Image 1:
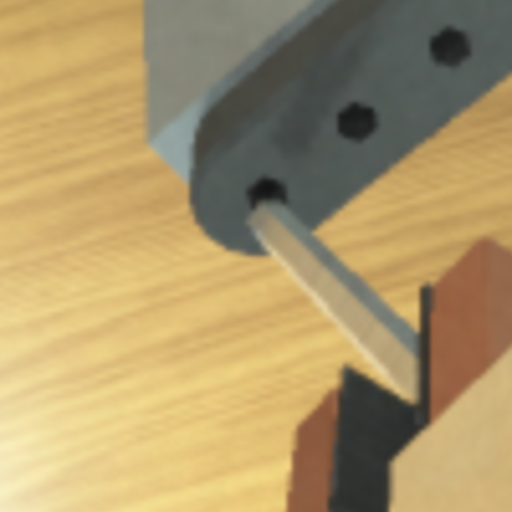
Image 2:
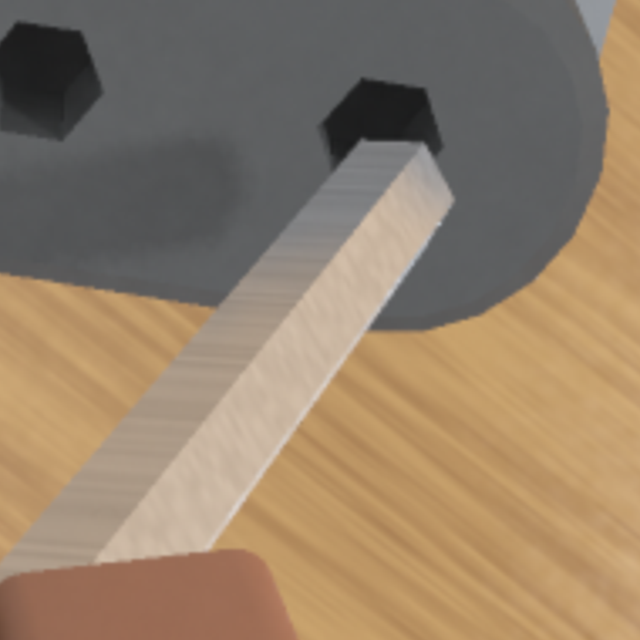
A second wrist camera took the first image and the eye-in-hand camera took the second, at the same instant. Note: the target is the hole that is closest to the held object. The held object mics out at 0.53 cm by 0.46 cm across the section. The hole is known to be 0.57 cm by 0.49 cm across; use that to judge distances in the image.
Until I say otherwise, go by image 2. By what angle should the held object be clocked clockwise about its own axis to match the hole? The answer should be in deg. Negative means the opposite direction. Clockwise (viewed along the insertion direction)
13

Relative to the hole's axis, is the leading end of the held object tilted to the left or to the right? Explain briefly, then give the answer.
Leading end at [393, 194]
30 mm back along its center line: [200, 440]
If it were straight, that would be at [462, 512]
The difference has a component of 238.8 px to the left
At about 29.78 px/mm, that's 238.8 / 29.78 = 8.0 mm
Its back end leans asin(8.0 / 30) = 15° that way, so its leading end points to the right
Answer: right

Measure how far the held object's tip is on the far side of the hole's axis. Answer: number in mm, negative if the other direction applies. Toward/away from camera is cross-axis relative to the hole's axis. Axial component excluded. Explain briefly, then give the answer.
Image 2: leading end at [393, 194], hole at [380, 137]
Image 1: leading end at [268, 219], hole at [267, 196]
Let g be the gap along the axis, d the offset away from image 2's camera, and s the offset to the right in image 2
s ≈ 0.0 mm
In image 2 it looks 2.4 mm out along the axis: 0.34 g + 0.94 d = 2.4
In image 1 it looks 3.0 mm out along the axis: 0.43 g - 0.36 d + 0.83 s = 3.0
Solving: g = 7.0 mm, d = 0.0 mm
Answer: 0.0

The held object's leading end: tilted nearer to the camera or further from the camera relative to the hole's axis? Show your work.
Leading end at [393, 194]
30 mm back along its center line: [200, 440]
If it were straight, that would be at [462, 512]
The difference has a component of 113.9 px nearer to the camera
At about 26.75 px/mm, that's 113.9 / 26.75 = 4.3 mm
Its back end leans asin(4.3 / 30) = 8° that way, so its leading end points further from the camera
Answer: further
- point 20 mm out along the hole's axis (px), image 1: [269, 270]
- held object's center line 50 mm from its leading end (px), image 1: [402, 357]
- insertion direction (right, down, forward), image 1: [-0.16, -0.60, 0.78]
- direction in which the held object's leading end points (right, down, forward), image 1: [-0.40, -0.41, 0.82]
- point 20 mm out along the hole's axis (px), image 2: [419, 316]
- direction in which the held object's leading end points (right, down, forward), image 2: [0.34, -0.49, 0.80]
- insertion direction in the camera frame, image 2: [0.04, -0.57, 0.82]
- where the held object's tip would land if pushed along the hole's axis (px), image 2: [380, 138]
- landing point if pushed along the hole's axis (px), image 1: [267, 196]
